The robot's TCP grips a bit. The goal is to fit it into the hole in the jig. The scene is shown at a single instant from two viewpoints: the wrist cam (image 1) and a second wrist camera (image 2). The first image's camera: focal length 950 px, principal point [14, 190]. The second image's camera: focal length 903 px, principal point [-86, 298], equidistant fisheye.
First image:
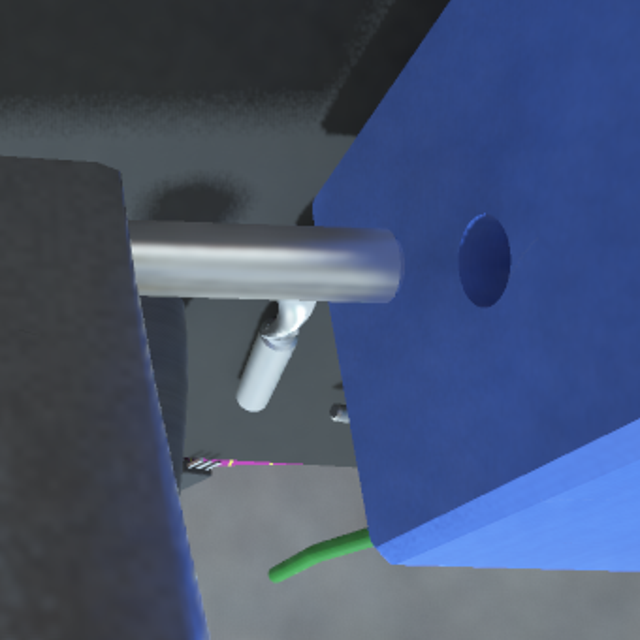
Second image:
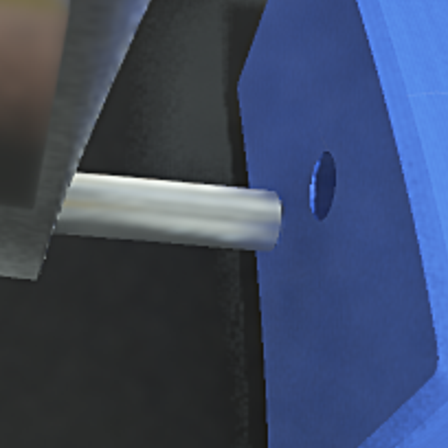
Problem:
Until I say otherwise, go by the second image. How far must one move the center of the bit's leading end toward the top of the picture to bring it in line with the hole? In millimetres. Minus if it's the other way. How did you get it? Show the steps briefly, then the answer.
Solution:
Leading end at [276, 222], hole at [322, 186]
Gap along the axis ≈ 5.6 mm
Pushed straight in, it lands at [323, 228]
Its miss has a component of 41.6 px toward the bottom of the picture
Scale that way ≈ 9.13 px/mm
Offset = 41.6 / 9.13 = 4.6 mm
=> 4.6
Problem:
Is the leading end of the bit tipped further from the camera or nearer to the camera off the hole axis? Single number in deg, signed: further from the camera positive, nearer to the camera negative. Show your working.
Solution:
Leading end at [276, 222]
20 mm back along its center line: [95, 205]
If it were straight, that would be at [95, 200]
The difference has a component of 0.5 px nearer to the camera
At about 1.11 px/mm, that's 0.5 / 1.11 = 0.5 mm
Its tail end leans asin(0.5 / 20) = 1° that way, so its leading end points further from the camera
=> 1
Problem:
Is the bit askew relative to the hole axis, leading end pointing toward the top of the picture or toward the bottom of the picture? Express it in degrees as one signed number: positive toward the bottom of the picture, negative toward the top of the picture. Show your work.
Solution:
Leading end at [276, 222]
20 mm back along its center line: [95, 205]
If it were straight, that would be at [95, 200]
The difference has a component of 5.2 px toward the bottom of the picture
At about 9.56 px/mm, that's 5.2 / 9.56 = 0.5 mm
Its tail end leans asin(0.5 / 20) = 1° that way, so its leading end points toward the top of the picture
=> -1
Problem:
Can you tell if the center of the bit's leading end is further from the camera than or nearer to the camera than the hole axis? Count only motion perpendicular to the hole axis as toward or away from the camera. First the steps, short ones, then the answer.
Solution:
The second image: leading end at [276, 222], hole at [322, 186]
The first image: leading end at [391, 266], hole at [483, 260]
Let g be the gap along the axis, d the offset away from the second image's camera, and s the offset downward in the second image
s ≈ 4.6 mm
In the second image it looks 4.6 mm out along the axis: 0.94 g + 0.35 d - 0.01 s = 4.6
In the first image it looks 0.9 mm across the axis (down is positive): -0.98 d - 0.18 s = 0.9
Solving: g = 5.6 mm, d = -1.8 mm
=> nearer
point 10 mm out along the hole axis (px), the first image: [366, 255]
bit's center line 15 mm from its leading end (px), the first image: [222, 260]
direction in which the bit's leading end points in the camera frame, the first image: [1.00, 0.03, 0.03]
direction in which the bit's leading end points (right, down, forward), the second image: [1.00, 0.08, -0.06]
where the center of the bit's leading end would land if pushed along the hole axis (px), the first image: [452, 269]
